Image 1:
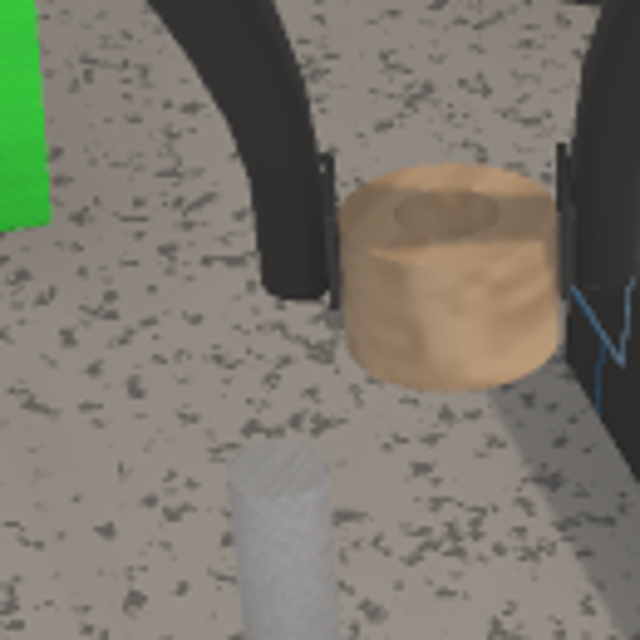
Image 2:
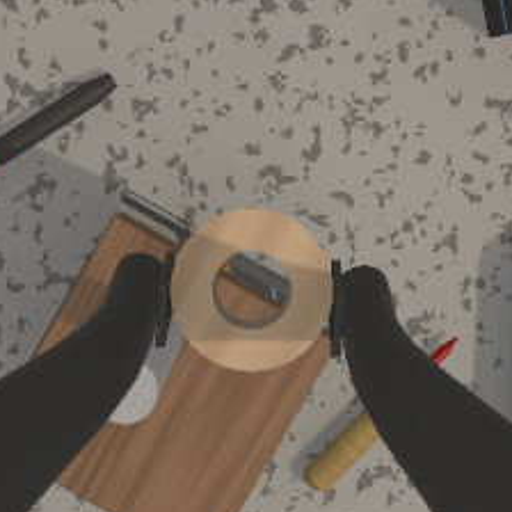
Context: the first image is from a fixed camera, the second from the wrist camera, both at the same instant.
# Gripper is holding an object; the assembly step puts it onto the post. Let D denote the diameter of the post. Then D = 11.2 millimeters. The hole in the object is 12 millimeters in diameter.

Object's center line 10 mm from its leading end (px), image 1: (449,260)
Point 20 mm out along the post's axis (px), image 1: (262,311)

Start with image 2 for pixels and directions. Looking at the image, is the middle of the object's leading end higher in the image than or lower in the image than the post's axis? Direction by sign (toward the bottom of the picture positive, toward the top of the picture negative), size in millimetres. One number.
-18.2

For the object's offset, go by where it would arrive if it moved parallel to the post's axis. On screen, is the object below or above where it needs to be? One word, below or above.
above
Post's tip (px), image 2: (124,390)
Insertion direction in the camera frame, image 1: [0.01, 0.73, 0.68]
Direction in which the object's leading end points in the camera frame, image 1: [0.01, 0.76, 0.65]
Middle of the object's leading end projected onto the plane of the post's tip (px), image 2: (252,282)
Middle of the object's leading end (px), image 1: (452,338)
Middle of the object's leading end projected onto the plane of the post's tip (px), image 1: (453,362)
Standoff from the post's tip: 3.2 mm
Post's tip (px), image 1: (276,468)
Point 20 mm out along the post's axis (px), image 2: (108,417)
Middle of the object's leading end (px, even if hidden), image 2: (252,284)
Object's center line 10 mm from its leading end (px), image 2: (251,287)

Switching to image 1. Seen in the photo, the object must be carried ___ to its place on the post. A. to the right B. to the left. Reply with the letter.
B

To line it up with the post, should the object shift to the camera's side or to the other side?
the camera's side
